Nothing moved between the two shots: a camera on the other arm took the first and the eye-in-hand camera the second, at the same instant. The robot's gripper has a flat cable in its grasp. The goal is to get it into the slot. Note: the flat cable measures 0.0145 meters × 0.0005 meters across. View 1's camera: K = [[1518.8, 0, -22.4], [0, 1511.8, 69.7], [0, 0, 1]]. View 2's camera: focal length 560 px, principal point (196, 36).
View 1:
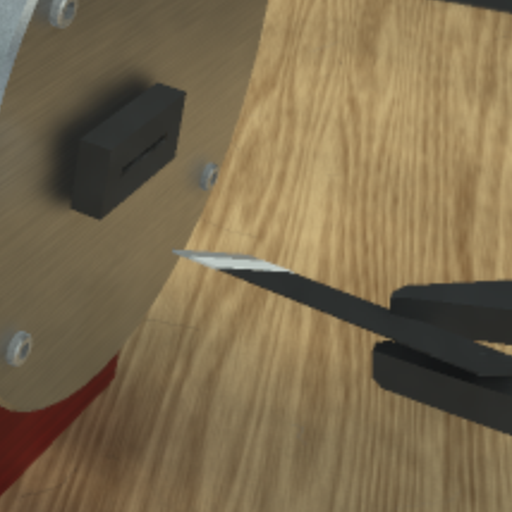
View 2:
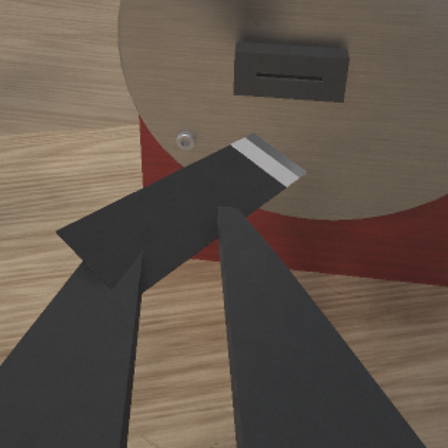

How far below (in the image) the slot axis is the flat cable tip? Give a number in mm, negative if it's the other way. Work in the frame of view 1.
11
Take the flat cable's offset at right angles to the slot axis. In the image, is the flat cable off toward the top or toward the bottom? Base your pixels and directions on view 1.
Bottom
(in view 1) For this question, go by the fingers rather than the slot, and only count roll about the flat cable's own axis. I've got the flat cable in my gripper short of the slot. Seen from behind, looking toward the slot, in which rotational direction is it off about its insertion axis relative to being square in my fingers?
Clockwise
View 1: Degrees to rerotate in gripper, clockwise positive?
-25.3°
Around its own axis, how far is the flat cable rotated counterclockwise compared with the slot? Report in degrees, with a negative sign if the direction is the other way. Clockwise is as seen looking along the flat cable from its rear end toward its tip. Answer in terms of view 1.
-18.5
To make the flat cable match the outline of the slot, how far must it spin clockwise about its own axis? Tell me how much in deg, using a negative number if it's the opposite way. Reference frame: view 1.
-18.5
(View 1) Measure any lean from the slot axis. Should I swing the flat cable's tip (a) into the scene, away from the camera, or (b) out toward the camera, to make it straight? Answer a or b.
b
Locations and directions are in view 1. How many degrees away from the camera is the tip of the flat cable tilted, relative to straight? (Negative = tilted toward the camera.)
32.2°
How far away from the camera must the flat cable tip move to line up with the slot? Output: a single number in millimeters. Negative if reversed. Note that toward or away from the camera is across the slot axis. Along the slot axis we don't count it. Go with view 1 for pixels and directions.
-4
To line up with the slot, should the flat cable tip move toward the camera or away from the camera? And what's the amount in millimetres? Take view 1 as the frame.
Toward, 4 mm
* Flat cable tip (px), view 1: (210, 253)
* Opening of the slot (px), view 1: (144, 154)
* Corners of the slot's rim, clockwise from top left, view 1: (122, 169), (166, 134), (165, 139), (122, 174)
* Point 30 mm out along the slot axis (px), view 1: (334, 221)
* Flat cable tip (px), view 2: (279, 152)
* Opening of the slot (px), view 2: (289, 77)
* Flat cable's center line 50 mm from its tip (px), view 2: (125, 244)
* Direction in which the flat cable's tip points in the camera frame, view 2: [0.57, -0.10, 0.82]
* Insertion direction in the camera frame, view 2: [0.13, -0.44, 0.89]
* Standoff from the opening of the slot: 14 mm
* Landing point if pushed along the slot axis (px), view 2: (279, 117)
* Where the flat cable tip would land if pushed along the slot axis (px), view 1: (129, 222)
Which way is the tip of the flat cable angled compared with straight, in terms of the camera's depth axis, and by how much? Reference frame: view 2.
Away from the camera, 20.1°
